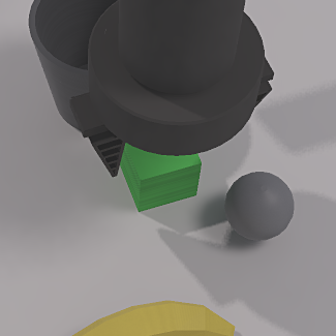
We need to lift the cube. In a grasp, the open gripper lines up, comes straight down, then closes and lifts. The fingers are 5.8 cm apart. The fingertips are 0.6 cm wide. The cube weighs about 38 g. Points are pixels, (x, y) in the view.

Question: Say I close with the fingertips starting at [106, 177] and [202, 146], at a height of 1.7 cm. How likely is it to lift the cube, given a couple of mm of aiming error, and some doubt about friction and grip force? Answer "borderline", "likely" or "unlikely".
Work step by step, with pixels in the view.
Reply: Way in: clear.
The fingers overlap it by 1.8 cm from their tips.
Width at the pads: 3.4 cm
Once gripped, the pads press on it head-on.
Weight: about 38 g
Center of mass: [158, 162], 0.2 cm horizontally from the middle of where it's gripped
The pads can hold that.
Answer: likely
